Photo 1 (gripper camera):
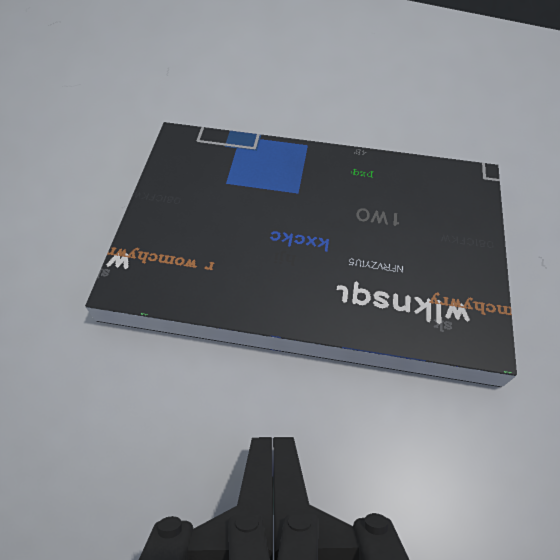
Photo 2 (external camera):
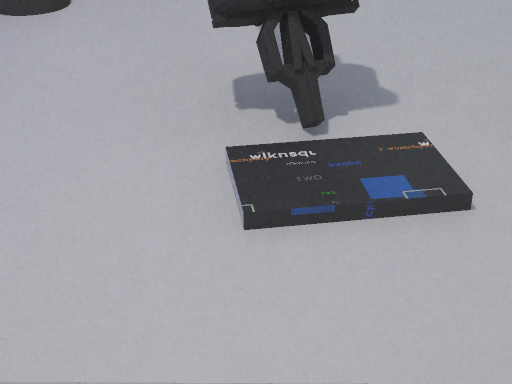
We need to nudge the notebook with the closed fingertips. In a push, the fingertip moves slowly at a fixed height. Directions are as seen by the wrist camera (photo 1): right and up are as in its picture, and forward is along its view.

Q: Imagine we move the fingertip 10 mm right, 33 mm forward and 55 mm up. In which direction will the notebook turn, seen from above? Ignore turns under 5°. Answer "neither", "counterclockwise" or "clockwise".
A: neither

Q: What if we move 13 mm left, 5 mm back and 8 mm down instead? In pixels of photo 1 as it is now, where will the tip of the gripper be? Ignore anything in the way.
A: (226, 501)

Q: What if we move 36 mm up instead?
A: (273, 338)

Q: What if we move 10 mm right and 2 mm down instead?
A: (309, 471)
